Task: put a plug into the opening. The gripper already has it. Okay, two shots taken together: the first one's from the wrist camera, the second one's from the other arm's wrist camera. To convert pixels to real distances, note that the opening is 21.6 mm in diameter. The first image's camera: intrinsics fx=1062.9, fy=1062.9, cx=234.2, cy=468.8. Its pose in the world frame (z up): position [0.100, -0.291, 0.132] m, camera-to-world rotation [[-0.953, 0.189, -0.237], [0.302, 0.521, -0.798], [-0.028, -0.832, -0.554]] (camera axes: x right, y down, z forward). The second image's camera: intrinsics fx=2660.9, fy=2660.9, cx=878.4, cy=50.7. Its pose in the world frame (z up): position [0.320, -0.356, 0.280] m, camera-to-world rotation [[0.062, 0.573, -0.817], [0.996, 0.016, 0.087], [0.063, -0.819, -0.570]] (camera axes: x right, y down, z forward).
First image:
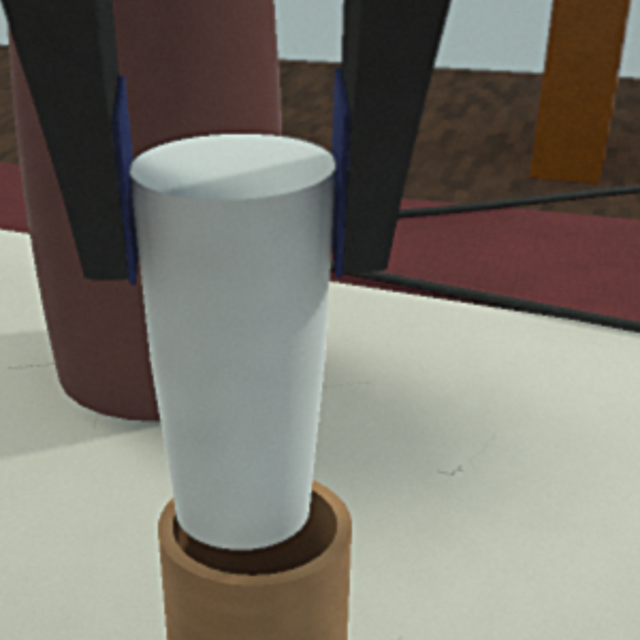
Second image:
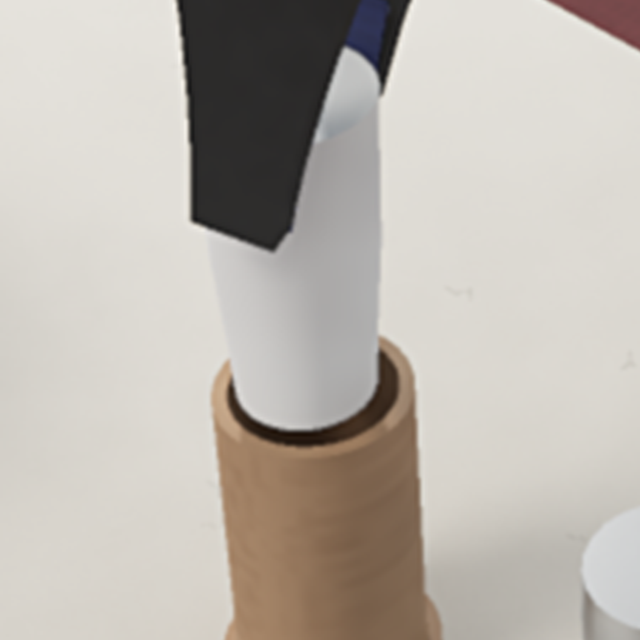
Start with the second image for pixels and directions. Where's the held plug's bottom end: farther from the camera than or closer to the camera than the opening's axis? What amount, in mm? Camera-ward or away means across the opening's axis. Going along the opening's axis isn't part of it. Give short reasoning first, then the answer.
The second image: lower end at (306,382), opening at (313,388)
The first image: lower end at (242,508), opening at (254,522)
Let g be the gap along the axis, d the offset away from the second image's camera, and s the offset to the right in the second image
s ≈ -0.8 mm
In the second image it looks 0.8 mm out along the axis: 0.74 g + 0.67 d = 0.8
In the first image it looks -1.5 mm across the axis (right is positive): 0.89 d + 0.45 s = -1.5
Solving: g = 2.2 mm, d = -1.3 mm
Answer: Closer, 1.3 mm
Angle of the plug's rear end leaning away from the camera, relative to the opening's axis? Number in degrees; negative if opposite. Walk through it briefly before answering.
If it were straight, the plug would be seen about 48° from end-on
It's seen about 48° from end-on
Its rear end leans 48 - 48 = 0°
Answer: 0
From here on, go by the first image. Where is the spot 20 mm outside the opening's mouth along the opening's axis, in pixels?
(251,389)
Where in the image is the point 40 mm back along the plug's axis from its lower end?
(233,209)
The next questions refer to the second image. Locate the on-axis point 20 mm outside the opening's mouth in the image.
(304,265)
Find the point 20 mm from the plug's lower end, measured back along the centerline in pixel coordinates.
(296,258)
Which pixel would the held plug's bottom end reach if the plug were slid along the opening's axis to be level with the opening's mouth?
(307,395)
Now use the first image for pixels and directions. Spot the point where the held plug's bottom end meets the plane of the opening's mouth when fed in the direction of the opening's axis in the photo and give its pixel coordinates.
(243,522)
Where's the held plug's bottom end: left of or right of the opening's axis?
Left
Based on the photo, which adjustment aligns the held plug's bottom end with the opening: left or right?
Right
